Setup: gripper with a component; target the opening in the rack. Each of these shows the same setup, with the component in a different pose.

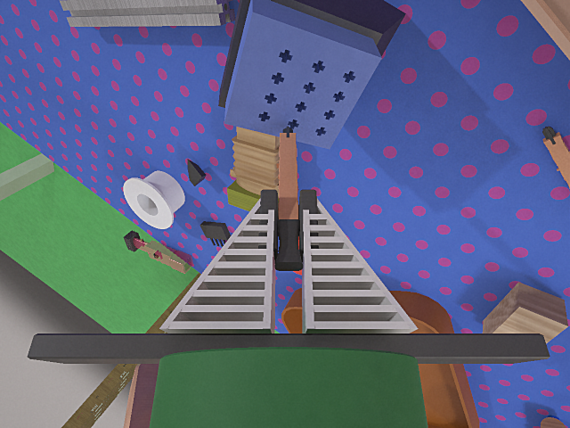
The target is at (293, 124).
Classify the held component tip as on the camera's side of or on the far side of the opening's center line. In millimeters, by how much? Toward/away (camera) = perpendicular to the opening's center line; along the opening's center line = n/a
Far side, 0.3 mm
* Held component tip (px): (287, 128)

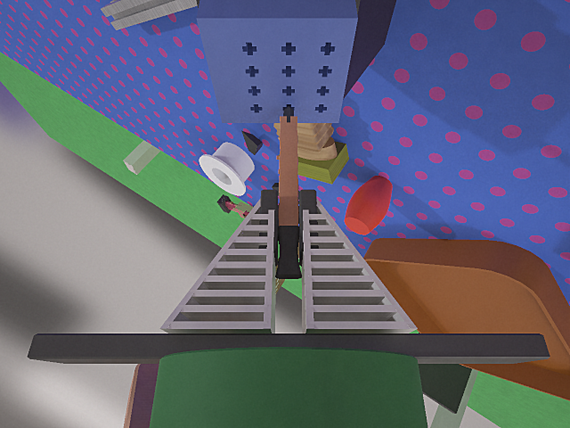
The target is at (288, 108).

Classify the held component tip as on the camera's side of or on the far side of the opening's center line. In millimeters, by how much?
0.0 mm
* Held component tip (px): (288, 109)

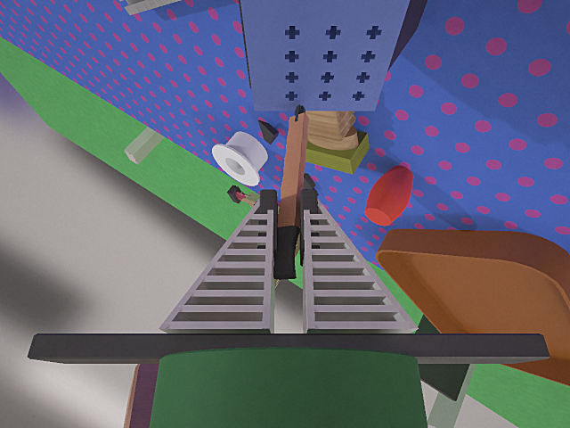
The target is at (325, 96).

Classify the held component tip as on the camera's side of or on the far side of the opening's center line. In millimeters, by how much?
Far side, 3.2 mm
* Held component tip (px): (300, 106)

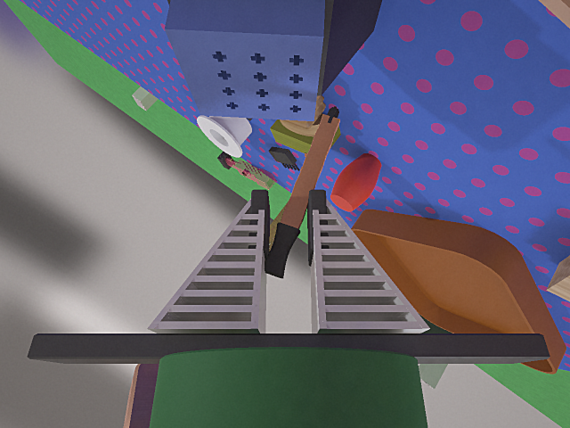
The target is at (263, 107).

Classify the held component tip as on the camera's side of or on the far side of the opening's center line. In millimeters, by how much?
Camera's side, 5.8 mm
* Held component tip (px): (335, 108)

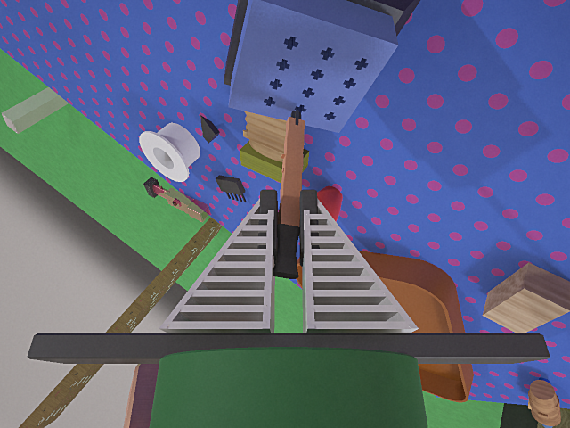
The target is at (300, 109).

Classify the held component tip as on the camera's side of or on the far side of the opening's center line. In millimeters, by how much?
Camera's side, 0.1 mm
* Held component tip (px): (296, 111)

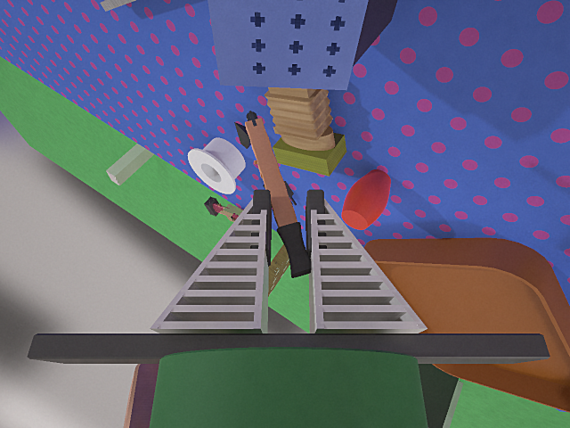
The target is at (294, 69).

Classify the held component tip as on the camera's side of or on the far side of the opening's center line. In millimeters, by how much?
Far side, 15.8 mm

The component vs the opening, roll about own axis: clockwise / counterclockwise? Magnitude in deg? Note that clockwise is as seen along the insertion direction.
Counterclockwise, 5 deg

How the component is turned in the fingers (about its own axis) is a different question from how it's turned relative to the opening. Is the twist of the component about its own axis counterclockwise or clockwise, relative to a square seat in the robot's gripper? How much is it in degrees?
Counterclockwise, 2 deg
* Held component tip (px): (250, 113)

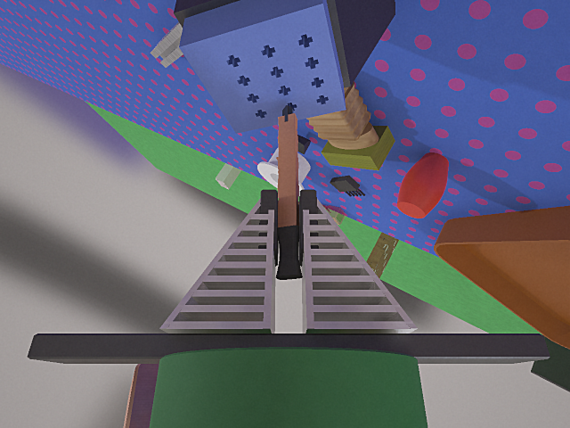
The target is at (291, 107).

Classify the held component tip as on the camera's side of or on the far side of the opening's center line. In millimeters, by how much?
Camera's side, 1.9 mm
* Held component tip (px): (287, 107)

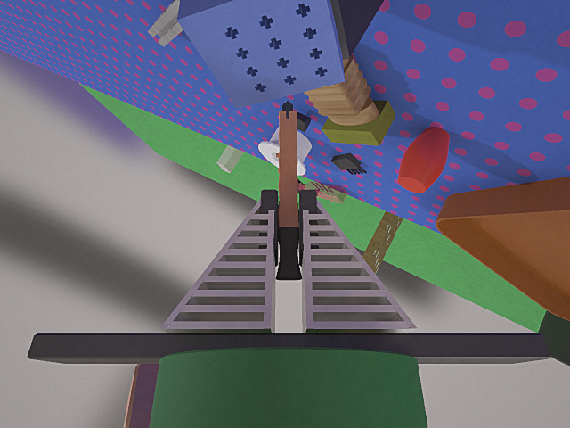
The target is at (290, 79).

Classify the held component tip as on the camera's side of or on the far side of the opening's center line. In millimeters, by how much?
Camera's side, 0.4 mm
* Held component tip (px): (287, 103)
